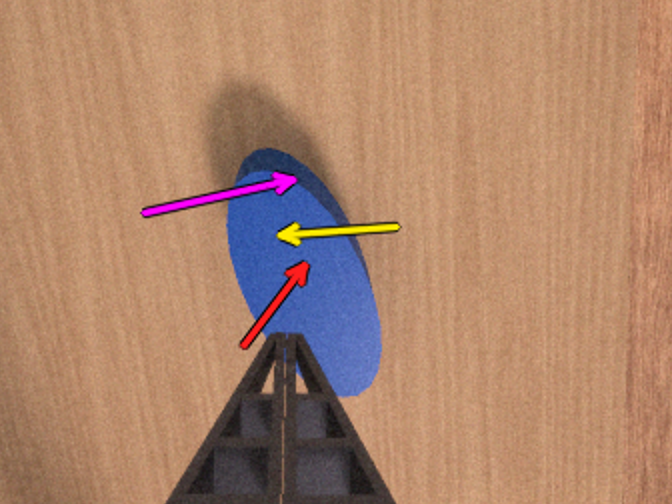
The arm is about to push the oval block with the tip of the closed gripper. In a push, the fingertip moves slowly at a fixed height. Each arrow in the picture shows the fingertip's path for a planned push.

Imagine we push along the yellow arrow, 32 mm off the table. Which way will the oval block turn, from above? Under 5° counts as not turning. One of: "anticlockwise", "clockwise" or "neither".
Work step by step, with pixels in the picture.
The push goes from (396, 226) to (280, 235).
In the picture, it goes mostly left.
The center of mass is at (305, 271). Projected to the push's height, it's at (306, 282).
The push's line passes above the center of mass.
Pushing left, above the center of mass, turns it counterclockwise.
Answer: anticlockwise
